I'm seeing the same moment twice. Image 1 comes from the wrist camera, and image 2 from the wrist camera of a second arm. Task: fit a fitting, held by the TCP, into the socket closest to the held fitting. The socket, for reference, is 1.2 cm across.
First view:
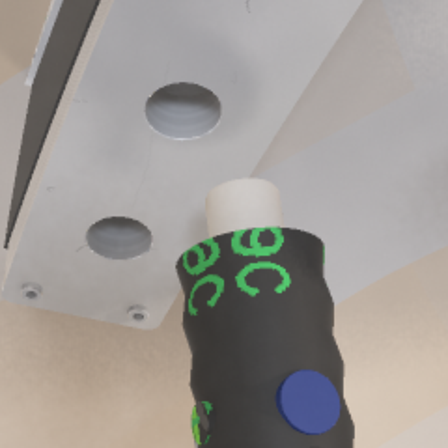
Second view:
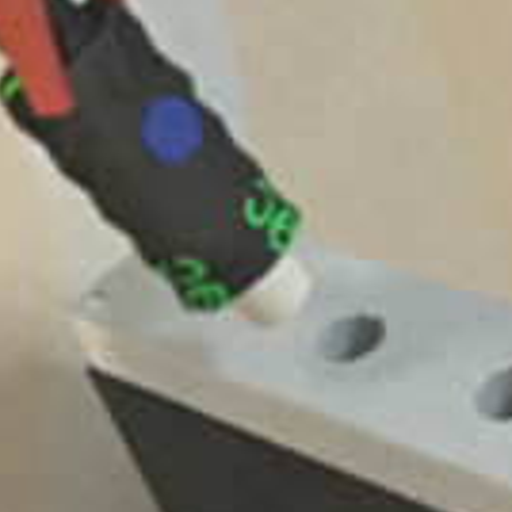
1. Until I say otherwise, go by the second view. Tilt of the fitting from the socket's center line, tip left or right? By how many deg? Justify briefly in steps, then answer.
Tip at [280, 302]
30 mm back along its center line: [155, 160]
If it were straight, that would be at [213, 136]
The difference has a component of 63.7 px left
At about 7.17 px/mm, that's 63.7 / 7.17 = 8.9 mm
Its tail end leans asin(8.9 / 30) = 17° that way, so its tip points right
=> 17° right
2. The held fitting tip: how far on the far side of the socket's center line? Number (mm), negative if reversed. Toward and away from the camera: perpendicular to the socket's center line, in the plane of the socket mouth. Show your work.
The second view: tip at [280, 302], socket at [348, 337]
The first view: tip at [241, 194], socket at [183, 112]
Let g be the gap along the axis, d the offset away from the second view's camera, and s the offset to the right in the second view
s ≈ -7.9 mm
In the second view it looks 8.6 mm out along the axis: 0.81 g + 0.59 d + 0.01 s = 8.6
In the first view it looks 9.2 mm across the axis (right is positive): -0.81 d - 0.58 s = 9.2
Solving: g = 14.9 mm, d = -5.7 mm
=> -5.7
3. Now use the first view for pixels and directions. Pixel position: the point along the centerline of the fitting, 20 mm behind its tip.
[258, 318]
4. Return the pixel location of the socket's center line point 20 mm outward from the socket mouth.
[180, 204]
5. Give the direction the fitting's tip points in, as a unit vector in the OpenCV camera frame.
[-0.16, -0.97, 0.19]
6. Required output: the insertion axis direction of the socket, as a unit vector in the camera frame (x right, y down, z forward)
[-0.09, -0.88, 0.47]
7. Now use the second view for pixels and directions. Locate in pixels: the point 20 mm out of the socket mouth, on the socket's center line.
[311, 237]
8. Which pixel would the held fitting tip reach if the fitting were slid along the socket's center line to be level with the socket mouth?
[309, 375]
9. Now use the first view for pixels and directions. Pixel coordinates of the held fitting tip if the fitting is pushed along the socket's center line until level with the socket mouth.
[240, 127]
